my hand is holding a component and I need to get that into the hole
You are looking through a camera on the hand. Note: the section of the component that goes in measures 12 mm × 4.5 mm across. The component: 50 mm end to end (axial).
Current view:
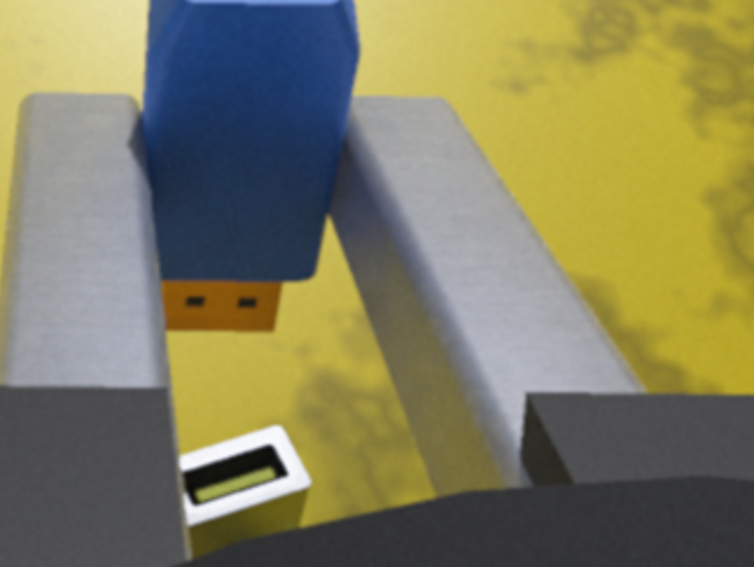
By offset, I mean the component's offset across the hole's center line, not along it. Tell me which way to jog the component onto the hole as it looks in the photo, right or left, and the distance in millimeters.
Right, 4.6 millimeters

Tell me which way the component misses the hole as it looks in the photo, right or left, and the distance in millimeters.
Left, 4.6 millimeters

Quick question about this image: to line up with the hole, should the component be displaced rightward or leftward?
It should be displaced rightward.

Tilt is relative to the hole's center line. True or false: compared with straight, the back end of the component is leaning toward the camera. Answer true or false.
true

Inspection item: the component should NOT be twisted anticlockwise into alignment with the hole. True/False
False

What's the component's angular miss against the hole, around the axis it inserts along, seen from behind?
21 degrees clockwise
